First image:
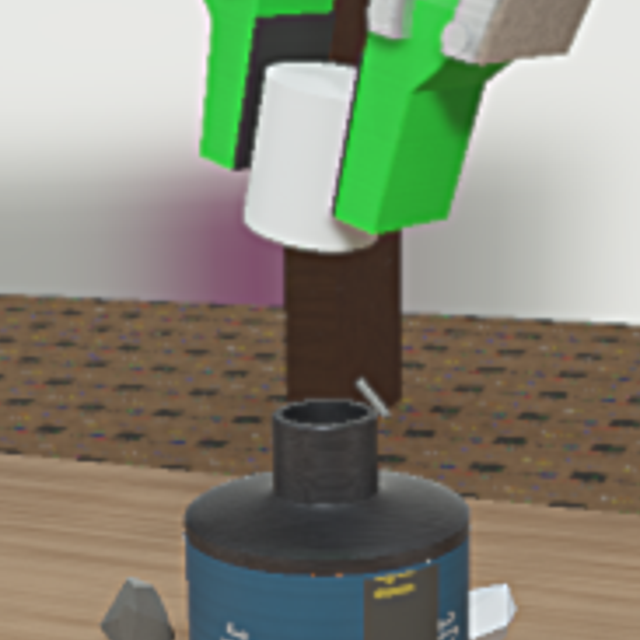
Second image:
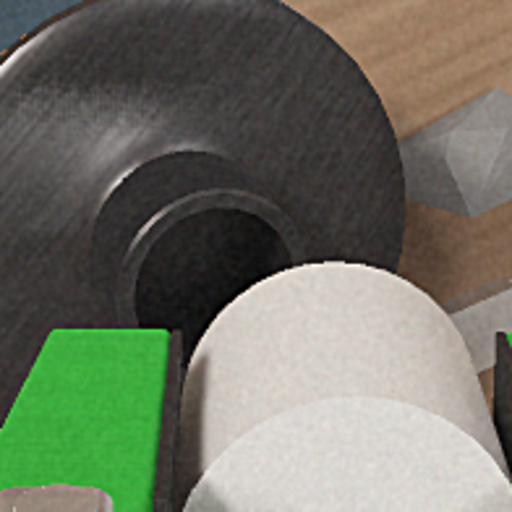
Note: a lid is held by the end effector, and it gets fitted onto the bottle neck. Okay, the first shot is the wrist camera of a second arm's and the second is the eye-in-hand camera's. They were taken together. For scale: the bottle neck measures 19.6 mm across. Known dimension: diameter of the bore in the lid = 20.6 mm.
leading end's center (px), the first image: (309, 227)
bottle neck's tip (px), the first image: (324, 412)
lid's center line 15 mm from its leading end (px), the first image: (324, 145)
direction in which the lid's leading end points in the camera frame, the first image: [-0.12, 0.88, 0.46]
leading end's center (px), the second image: (330, 408)
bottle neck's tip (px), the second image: (215, 289)
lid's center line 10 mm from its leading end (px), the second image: (337, 464)
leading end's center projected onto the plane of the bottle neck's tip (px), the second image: (227, 269)
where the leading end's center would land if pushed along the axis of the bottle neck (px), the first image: (313, 413)
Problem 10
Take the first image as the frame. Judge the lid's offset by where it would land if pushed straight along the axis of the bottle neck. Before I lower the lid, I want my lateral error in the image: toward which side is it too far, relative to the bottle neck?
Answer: The left.
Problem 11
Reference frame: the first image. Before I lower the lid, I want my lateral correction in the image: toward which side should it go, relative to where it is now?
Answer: The right.
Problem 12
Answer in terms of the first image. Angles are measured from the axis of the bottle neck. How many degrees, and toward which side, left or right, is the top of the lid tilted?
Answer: 11 degrees, right
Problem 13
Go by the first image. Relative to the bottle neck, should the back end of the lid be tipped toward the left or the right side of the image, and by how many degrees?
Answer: Toward the left side, 11 degrees
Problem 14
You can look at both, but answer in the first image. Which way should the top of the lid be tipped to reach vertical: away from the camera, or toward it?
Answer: away
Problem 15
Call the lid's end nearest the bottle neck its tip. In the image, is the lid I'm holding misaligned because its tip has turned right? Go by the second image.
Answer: Yes
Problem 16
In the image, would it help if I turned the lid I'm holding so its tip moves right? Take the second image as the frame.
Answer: No
